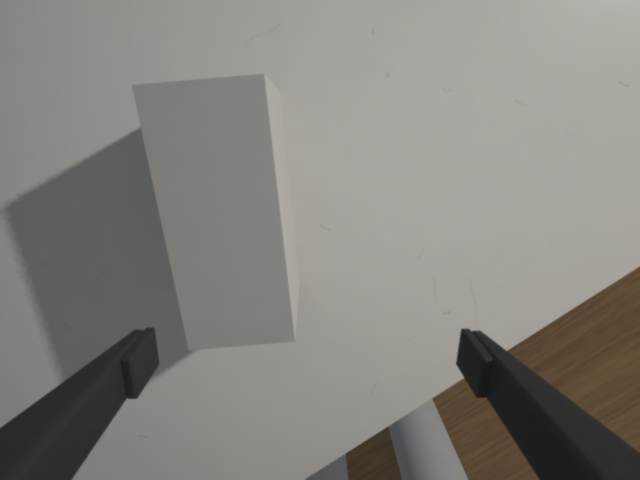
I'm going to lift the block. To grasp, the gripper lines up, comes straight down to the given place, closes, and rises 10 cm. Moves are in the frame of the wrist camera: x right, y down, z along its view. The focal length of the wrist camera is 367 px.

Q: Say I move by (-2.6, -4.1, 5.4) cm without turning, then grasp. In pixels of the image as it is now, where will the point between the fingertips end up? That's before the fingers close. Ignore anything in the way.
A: (252, 213)

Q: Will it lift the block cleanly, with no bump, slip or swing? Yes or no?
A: Yes

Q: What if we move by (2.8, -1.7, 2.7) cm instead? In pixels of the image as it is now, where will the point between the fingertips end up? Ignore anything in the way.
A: (391, 275)

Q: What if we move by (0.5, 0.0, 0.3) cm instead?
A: (327, 343)

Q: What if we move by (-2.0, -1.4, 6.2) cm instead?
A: (268, 275)

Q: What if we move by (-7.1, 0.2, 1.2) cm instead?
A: (81, 340)
